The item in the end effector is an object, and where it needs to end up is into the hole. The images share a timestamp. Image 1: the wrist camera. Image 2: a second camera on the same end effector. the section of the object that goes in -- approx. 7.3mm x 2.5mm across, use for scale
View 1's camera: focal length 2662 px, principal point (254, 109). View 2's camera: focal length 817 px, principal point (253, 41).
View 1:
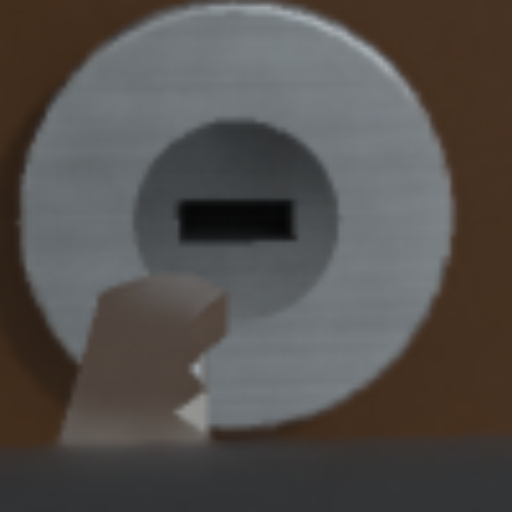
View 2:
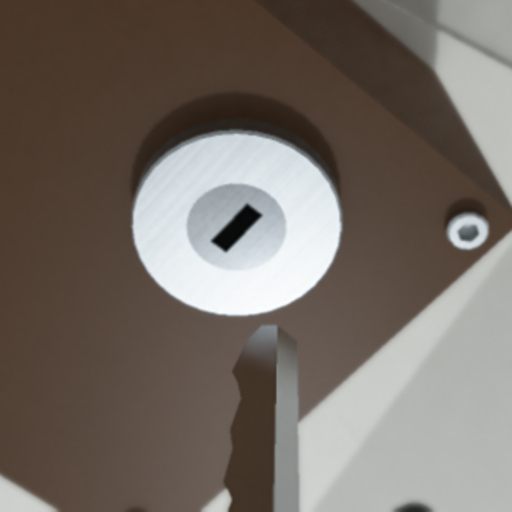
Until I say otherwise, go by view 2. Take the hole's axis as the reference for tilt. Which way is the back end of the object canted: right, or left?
It's canted left.
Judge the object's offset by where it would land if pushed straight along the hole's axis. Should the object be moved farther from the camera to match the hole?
Yes
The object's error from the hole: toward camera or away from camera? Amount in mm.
Toward camera, 2 mm.
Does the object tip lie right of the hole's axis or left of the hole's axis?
right
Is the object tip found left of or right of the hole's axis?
right
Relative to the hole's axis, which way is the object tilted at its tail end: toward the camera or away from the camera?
toward
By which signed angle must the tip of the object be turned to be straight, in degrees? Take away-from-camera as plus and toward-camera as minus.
-6°
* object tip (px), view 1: (171, 295)
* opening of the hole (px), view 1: (236, 220)
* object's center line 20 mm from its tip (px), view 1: (145, 430)
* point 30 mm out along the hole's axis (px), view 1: (245, 332)
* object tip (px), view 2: (263, 340)
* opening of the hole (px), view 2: (236, 228)
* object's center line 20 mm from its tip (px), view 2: (256, 487)
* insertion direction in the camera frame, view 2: [0.00, -0.33, 0.94]
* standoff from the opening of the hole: 25 mm
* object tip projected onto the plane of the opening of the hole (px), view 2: (261, 212)
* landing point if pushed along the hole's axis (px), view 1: (174, 208)
